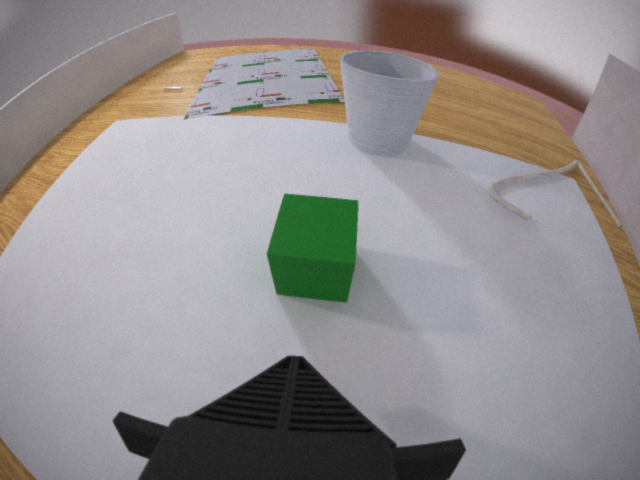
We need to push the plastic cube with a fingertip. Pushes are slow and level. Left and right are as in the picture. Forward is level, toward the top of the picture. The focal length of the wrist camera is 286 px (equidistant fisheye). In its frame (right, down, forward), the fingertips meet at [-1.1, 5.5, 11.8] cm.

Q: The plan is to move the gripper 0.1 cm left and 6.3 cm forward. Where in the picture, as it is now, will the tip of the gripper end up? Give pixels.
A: [298, 249]

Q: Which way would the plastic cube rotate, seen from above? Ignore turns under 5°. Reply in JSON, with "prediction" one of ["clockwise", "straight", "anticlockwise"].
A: {"prediction": "clockwise"}

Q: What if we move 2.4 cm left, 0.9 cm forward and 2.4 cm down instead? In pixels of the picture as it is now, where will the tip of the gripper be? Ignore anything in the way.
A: [253, 355]
